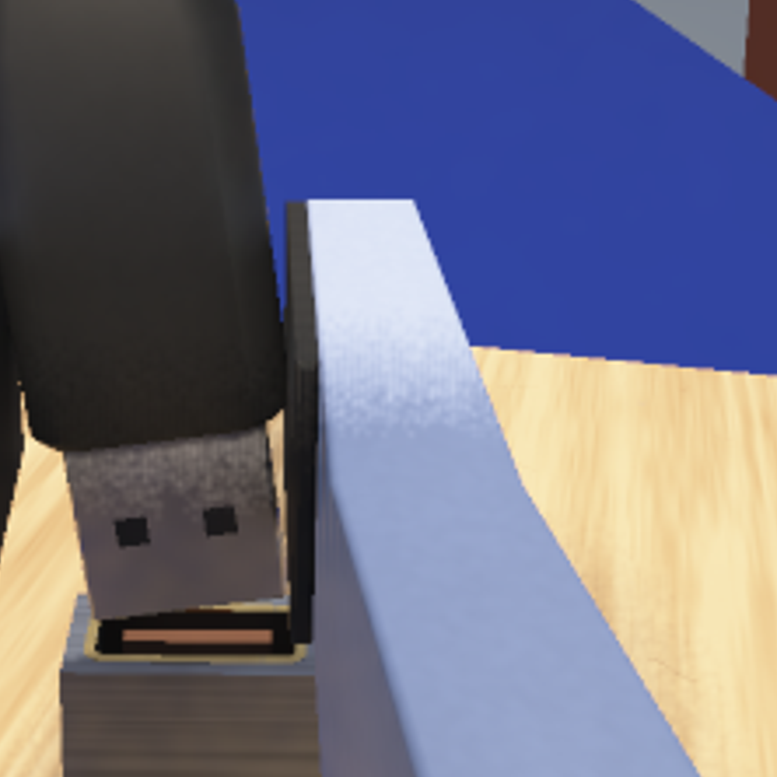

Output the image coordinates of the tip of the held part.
(191, 591)

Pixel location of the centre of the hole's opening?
(196, 632)

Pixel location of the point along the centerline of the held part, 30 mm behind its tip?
(115, 123)

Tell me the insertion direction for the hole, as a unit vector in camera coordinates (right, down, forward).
[0.00, 0.97, 0.24]

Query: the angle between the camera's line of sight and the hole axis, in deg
58 deg

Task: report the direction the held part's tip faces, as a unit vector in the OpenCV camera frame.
[0.13, 0.96, 0.24]

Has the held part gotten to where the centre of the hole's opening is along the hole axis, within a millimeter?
no

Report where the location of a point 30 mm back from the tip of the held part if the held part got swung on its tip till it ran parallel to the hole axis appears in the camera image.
(188, 118)

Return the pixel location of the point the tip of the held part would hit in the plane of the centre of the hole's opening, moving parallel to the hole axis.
(191, 665)

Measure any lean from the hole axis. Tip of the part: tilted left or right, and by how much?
Right by 8°

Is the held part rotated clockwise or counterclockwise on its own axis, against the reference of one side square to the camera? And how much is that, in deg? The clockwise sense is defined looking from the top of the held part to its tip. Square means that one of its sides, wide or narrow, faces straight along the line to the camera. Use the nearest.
clockwise, 7 deg

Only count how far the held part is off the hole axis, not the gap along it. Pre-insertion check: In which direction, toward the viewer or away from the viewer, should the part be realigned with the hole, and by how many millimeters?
Away from the viewer, 4 mm

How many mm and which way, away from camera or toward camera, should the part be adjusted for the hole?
4 mm away from the camera.

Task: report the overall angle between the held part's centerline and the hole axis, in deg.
8 deg
